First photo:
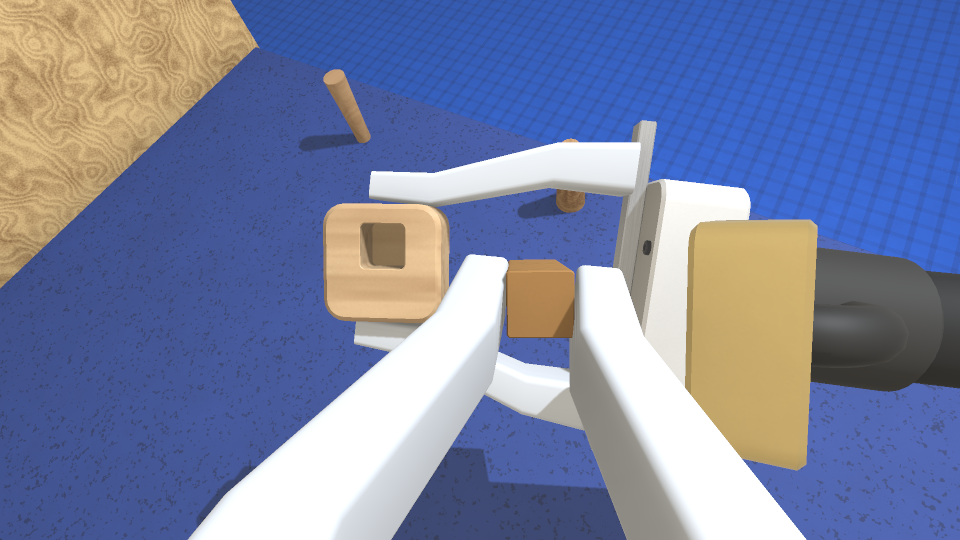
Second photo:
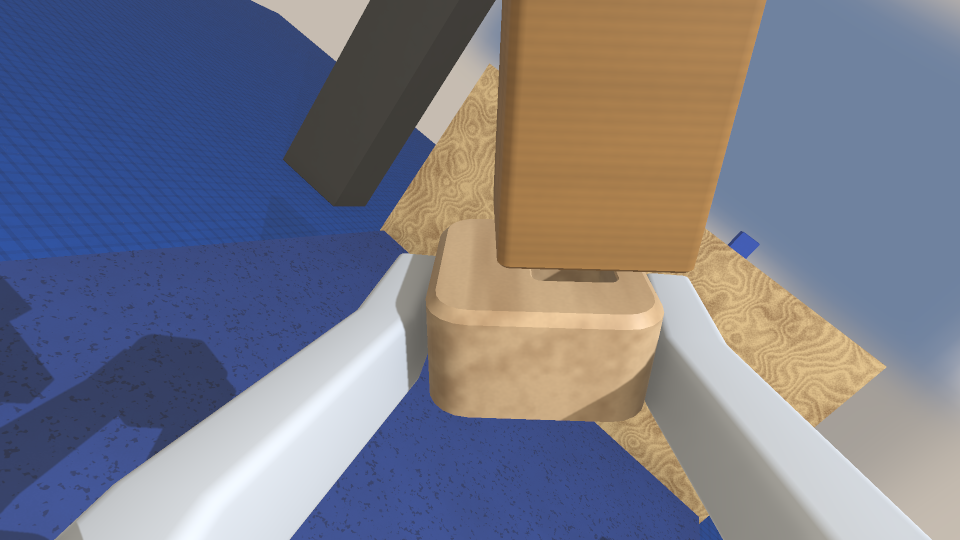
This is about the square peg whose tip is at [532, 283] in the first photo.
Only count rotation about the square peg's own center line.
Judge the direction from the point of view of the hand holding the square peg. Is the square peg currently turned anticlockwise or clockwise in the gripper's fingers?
anticlockwise
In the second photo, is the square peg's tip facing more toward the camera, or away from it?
away
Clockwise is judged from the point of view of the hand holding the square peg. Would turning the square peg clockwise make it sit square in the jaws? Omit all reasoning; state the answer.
yes
